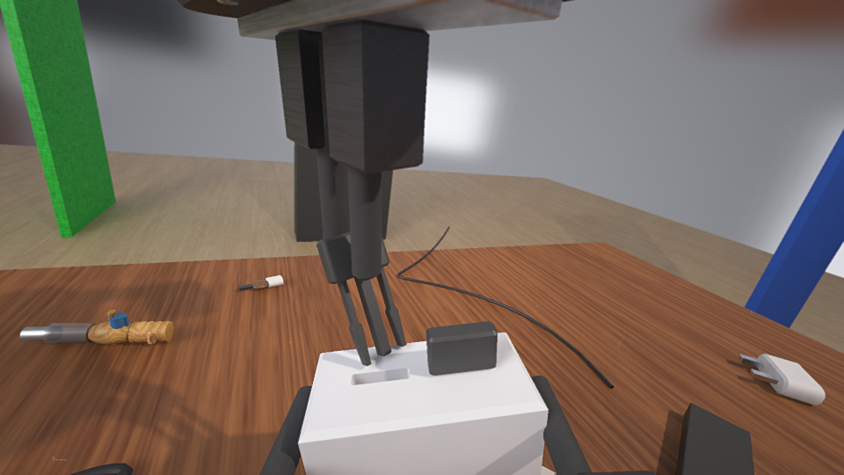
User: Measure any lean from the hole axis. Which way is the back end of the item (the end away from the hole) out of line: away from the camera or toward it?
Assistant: Away from the camera
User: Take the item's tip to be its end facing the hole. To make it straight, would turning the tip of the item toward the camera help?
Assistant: No
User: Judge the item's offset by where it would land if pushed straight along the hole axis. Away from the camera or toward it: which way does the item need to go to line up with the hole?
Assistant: toward
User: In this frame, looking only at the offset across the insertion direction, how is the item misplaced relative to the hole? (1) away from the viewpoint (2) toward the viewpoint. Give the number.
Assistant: 1
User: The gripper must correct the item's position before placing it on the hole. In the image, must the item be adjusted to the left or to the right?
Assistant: To the left
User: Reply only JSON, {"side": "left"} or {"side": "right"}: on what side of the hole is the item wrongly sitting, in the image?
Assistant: {"side": "right"}
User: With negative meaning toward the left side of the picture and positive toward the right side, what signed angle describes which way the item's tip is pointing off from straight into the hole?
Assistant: +10.0°
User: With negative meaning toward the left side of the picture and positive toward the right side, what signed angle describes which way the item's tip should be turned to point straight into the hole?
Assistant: -10.0°
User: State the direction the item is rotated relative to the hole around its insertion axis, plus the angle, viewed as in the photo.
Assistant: counterclockwise, 33.6°
